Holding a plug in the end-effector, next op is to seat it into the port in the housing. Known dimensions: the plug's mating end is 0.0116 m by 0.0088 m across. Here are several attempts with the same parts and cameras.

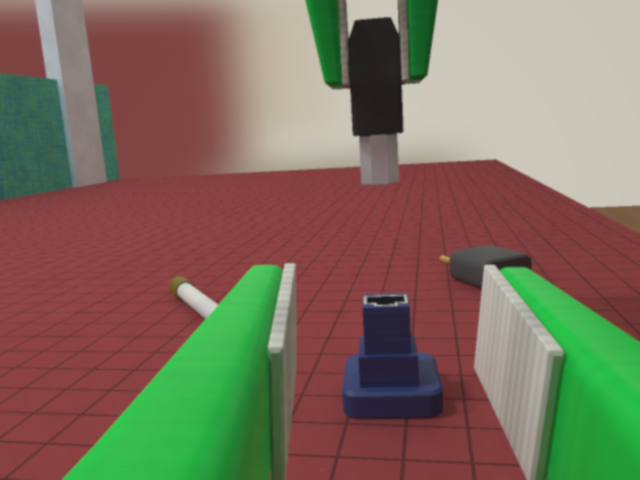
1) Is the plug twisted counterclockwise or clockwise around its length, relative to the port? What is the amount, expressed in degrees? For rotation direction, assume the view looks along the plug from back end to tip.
0 degrees

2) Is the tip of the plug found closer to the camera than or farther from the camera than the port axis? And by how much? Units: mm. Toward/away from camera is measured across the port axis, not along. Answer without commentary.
0.0 mm
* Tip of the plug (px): (380, 183)
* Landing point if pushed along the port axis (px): (385, 299)

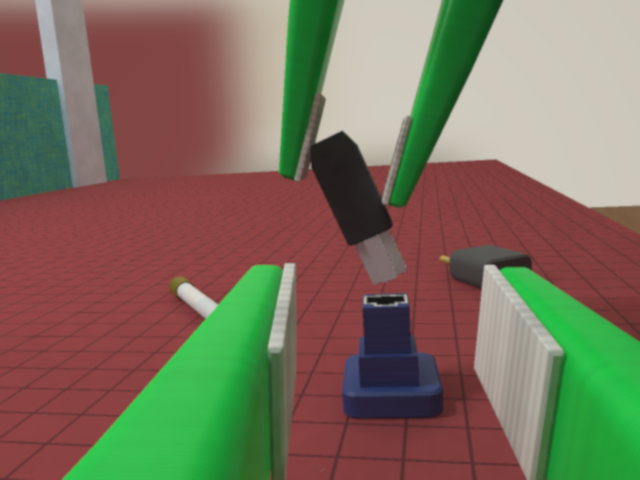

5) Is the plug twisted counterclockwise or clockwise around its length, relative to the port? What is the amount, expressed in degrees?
0 degrees
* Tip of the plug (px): (390, 275)
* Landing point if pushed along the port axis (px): (391, 299)

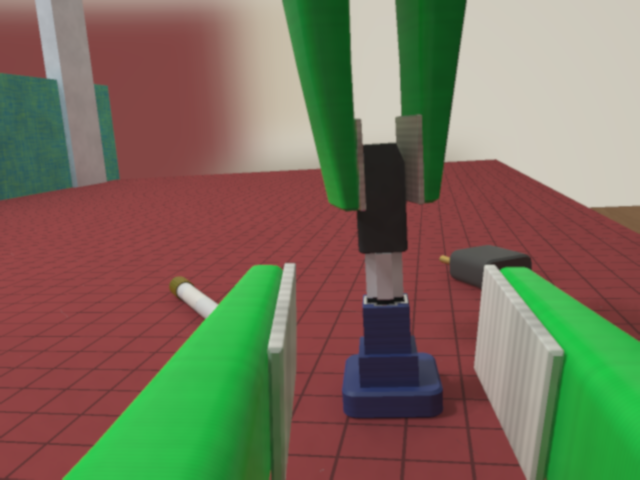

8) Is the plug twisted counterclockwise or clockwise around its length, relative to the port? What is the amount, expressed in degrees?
0 degrees

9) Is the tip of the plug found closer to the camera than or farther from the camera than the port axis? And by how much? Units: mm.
Closer, 0.2 mm
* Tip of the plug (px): (385, 294)
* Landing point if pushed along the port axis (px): (385, 299)

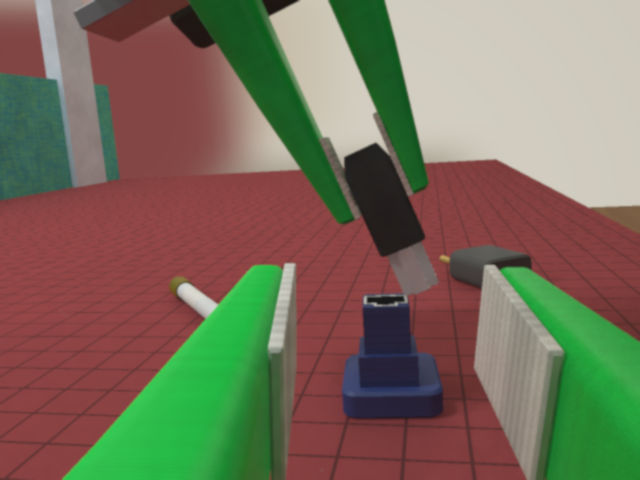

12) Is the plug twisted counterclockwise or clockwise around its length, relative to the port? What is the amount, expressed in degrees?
0 degrees
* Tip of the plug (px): (421, 287)
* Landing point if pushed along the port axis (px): (422, 298)

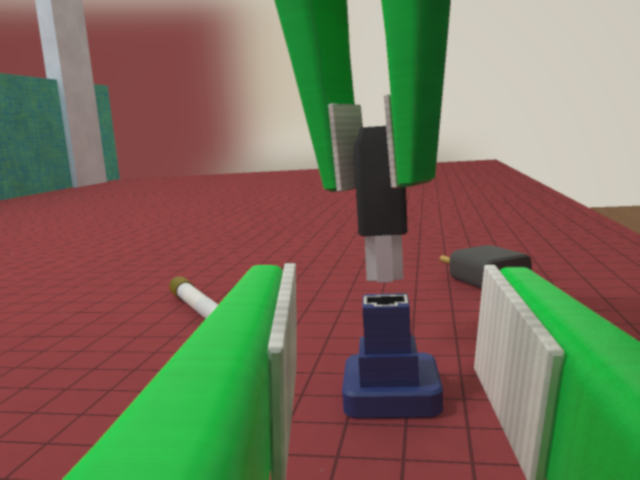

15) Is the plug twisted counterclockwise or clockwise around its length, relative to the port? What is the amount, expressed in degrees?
0 degrees

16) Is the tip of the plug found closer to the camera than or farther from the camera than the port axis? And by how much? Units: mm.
Farther, 0.2 mm
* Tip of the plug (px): (384, 278)
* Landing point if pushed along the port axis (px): (385, 299)

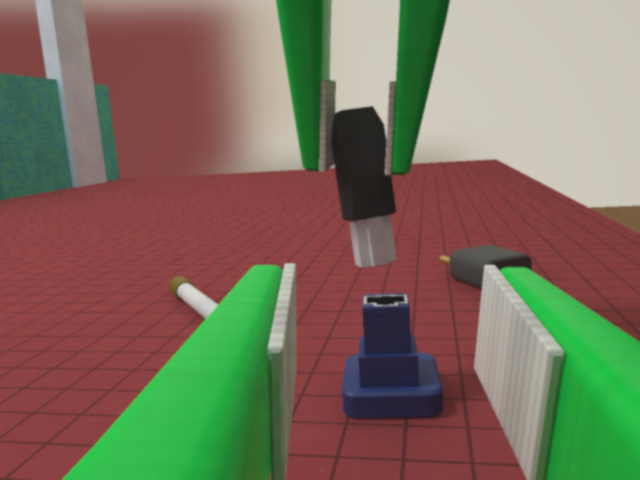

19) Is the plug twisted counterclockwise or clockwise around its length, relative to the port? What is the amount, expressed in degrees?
Counterclockwise, 19 degrees

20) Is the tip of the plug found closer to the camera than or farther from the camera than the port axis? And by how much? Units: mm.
Closer, 2.9 mm
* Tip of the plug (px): (376, 263)
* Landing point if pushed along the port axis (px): (377, 302)

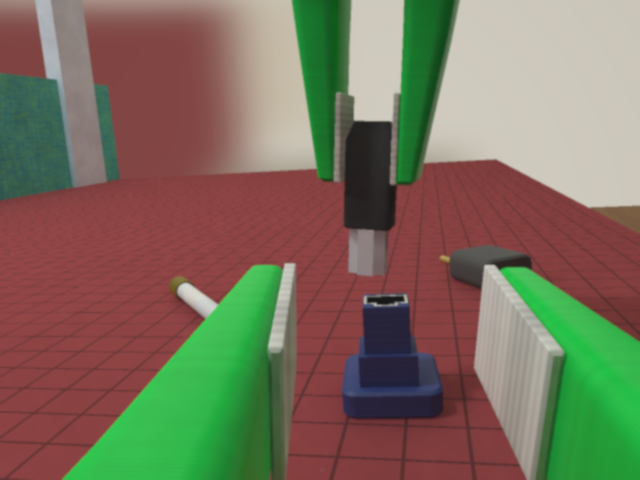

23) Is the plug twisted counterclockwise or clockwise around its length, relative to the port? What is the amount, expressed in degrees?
Clockwise, 11 degrees

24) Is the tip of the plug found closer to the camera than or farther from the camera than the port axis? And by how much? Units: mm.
Farther, 1.8 mm
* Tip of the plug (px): (367, 272)
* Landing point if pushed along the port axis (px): (369, 298)

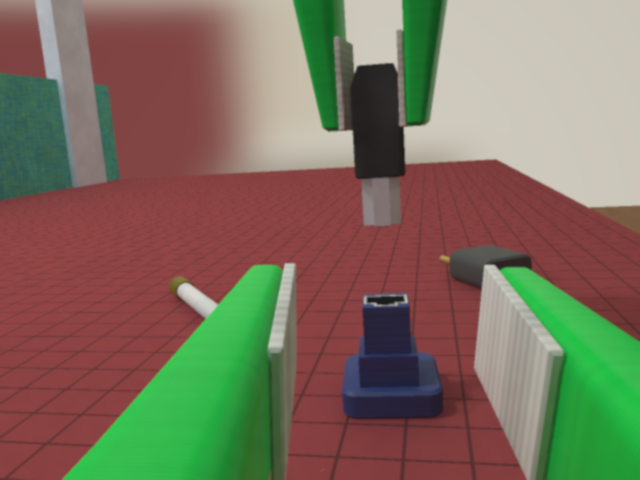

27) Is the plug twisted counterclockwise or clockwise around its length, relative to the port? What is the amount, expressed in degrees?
0 degrees

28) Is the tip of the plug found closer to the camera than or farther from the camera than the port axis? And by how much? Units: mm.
Closer, 0.1 mm
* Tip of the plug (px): (382, 223)
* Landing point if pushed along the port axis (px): (385, 299)
